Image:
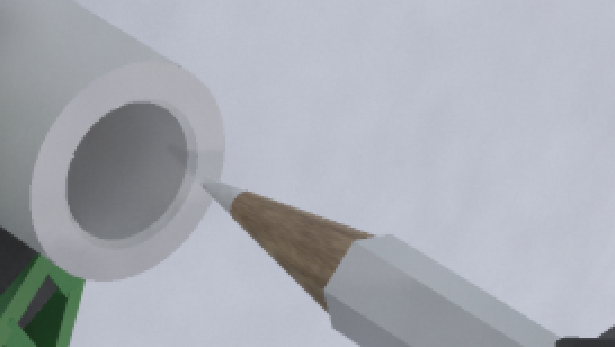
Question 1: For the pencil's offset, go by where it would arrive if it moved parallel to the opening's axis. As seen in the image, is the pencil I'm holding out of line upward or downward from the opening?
upward
